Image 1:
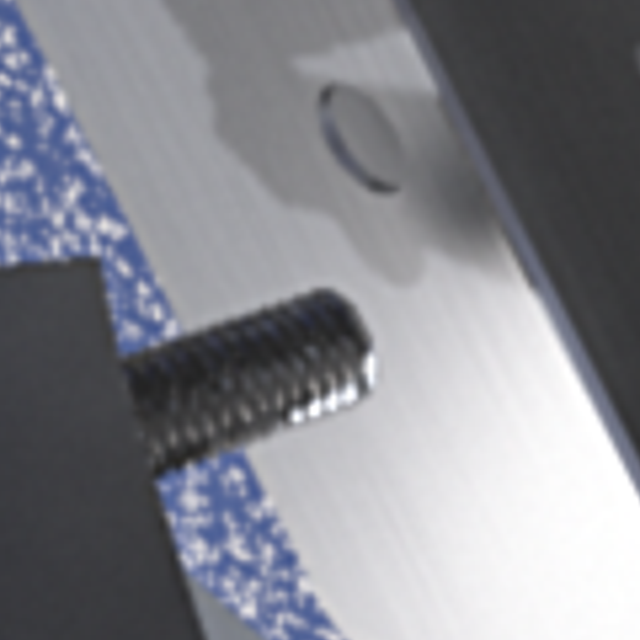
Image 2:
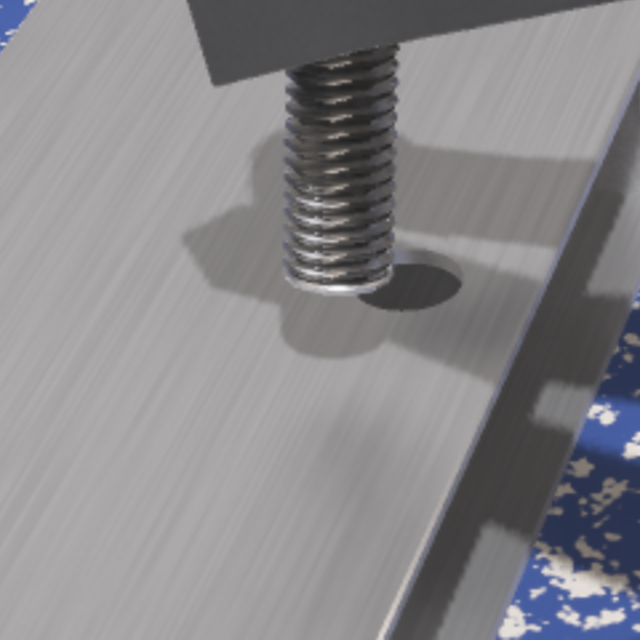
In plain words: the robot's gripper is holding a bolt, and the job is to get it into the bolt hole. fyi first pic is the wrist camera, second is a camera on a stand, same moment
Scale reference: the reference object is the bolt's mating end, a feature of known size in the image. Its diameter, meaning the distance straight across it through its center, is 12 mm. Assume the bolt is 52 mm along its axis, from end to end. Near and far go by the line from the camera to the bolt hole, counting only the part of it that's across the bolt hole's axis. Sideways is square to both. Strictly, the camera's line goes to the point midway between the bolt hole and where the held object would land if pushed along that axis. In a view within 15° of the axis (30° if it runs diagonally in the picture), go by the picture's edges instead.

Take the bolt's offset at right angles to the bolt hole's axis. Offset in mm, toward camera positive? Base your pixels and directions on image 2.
15 mm
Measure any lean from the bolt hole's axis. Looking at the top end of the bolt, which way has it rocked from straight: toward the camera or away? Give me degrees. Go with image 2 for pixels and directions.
Away from the camera, 12°
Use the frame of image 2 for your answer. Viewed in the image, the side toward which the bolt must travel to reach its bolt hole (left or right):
Right
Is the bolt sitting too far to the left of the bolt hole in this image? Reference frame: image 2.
Yes
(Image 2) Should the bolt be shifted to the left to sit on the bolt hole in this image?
No
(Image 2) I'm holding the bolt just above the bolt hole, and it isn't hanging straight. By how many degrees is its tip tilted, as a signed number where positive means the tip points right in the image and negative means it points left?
-5°
